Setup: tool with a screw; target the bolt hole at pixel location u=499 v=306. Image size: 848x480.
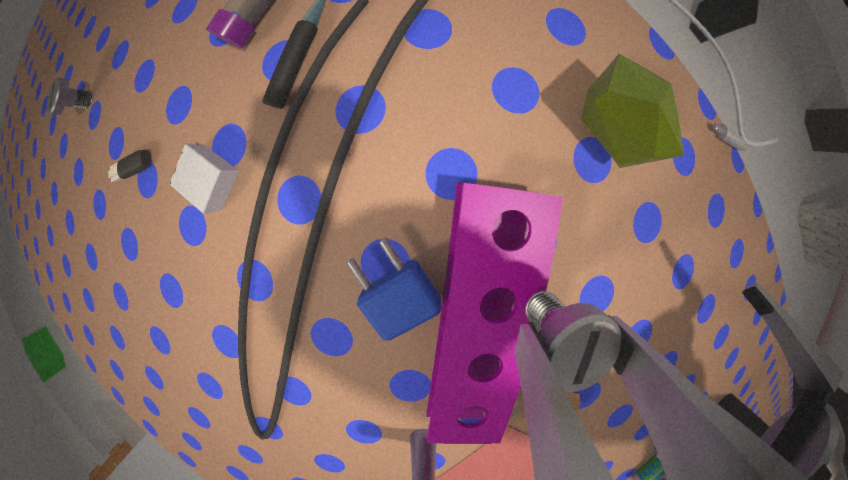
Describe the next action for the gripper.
Move the screw 1.92 cm left. Then slide it straight in.
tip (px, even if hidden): [541, 306]
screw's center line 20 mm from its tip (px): [558, 326]
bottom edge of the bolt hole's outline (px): [497, 323]
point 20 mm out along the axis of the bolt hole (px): [511, 326]
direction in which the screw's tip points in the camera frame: [0.00, -0.21, 0.98]
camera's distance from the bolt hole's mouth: 13.6 cm
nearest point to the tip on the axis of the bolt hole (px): [500, 308]
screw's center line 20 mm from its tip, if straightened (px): [558, 326]
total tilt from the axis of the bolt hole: 0.1°
